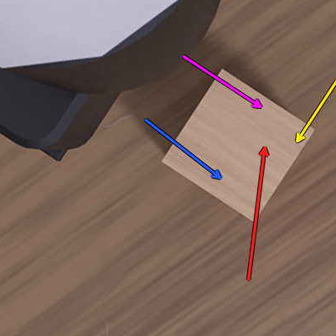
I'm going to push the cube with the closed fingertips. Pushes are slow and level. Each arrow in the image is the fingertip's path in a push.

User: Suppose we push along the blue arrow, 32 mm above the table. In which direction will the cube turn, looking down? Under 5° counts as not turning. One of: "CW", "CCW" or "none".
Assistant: CCW
